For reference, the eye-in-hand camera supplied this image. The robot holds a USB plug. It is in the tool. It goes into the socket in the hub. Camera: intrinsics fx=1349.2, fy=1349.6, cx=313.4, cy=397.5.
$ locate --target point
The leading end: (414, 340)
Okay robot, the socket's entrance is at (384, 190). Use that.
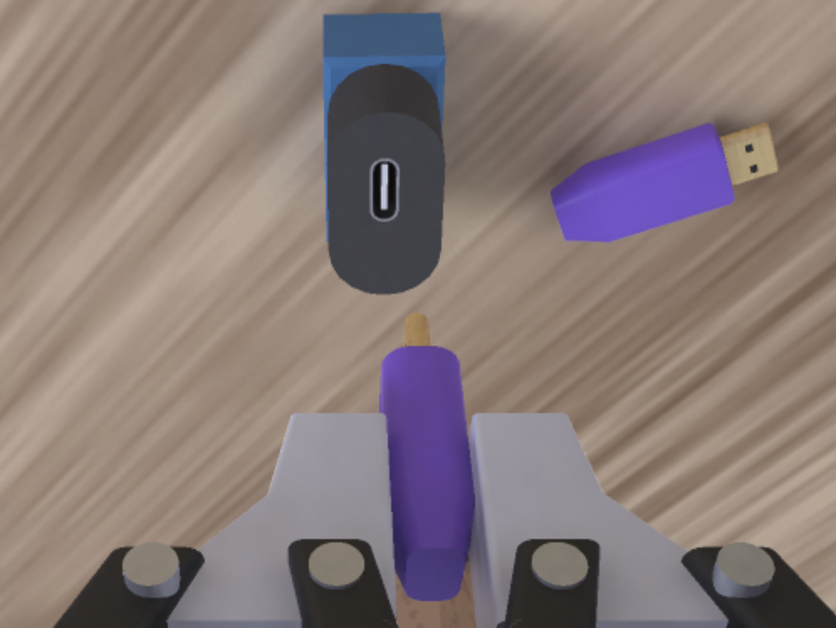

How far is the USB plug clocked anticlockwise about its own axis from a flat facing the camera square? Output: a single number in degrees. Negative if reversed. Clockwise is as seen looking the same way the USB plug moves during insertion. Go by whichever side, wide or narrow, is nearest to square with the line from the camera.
-6

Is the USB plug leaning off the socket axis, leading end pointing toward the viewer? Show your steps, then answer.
Leading end at (414, 340)
30 mm back along its center line: (432, 559)
If it were straight, that would be at (428, 549)
The difference has a component of 9.9 px away from the viewer
At about 7.38 px/mm, that's 9.9 / 7.38 = 1.3 mm
Its rear end leans asin(1.3 / 30) = 2° that way, so its leading end points toward the viewer
Answer: Yes

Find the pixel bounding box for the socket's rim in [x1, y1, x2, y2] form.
[372, 160, 396, 218]

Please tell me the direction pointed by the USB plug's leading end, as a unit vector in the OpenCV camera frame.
[0.00, -0.70, 0.72]

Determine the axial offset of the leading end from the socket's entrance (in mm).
34.8 mm

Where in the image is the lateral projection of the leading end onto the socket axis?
(392, 365)

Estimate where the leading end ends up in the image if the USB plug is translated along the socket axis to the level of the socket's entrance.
(403, 167)
